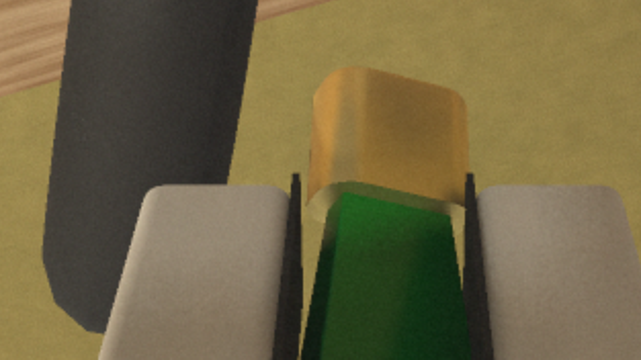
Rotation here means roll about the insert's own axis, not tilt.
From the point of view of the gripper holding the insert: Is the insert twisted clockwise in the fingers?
yes

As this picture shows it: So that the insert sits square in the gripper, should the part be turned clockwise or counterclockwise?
counterclockwise

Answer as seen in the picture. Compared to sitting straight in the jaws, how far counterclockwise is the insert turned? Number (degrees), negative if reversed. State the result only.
-24

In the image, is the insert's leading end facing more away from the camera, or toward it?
away

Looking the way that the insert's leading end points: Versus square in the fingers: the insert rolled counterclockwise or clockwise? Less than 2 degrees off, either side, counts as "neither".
clockwise
